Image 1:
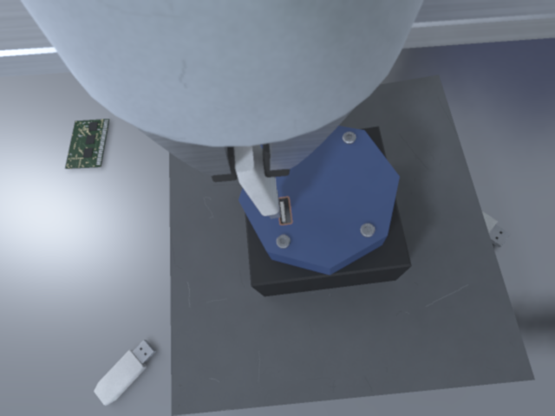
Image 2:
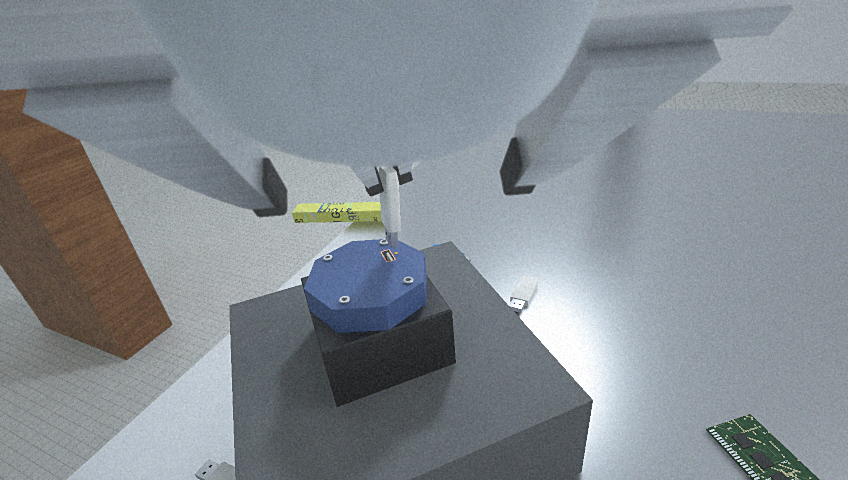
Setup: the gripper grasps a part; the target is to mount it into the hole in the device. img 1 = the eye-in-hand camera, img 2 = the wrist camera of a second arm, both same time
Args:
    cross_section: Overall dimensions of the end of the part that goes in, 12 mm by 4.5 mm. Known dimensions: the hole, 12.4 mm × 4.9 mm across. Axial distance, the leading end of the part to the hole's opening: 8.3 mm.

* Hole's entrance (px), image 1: (284, 210)
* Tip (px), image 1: (274, 205)
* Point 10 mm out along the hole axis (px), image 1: (282, 203)
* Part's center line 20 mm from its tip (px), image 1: (264, 187)
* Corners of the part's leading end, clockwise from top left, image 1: (268, 193), (278, 191), (281, 217), (270, 219)
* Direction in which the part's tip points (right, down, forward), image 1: [0.20, 0.34, 0.92]
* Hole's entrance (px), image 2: (388, 255)
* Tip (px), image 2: (391, 242)
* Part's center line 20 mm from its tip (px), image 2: (390, 213)
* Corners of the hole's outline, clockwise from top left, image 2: (381, 251), (388, 249), (394, 259), (387, 261)
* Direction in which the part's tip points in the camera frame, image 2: [0.01, 0.85, 0.52]
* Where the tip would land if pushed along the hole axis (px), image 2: (393, 254)
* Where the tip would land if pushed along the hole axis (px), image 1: (276, 211)

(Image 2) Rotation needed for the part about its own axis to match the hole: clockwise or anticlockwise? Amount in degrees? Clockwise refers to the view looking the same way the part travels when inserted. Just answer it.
0°

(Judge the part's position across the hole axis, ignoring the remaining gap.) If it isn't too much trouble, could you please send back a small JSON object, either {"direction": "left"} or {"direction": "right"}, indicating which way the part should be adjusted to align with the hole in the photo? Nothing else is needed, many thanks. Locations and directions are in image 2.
{"direction": "left"}

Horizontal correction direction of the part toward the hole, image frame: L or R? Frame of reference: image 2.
L

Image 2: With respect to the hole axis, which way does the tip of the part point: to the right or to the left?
Left

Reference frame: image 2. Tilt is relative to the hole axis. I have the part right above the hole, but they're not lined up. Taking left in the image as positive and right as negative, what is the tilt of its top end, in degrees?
-5°
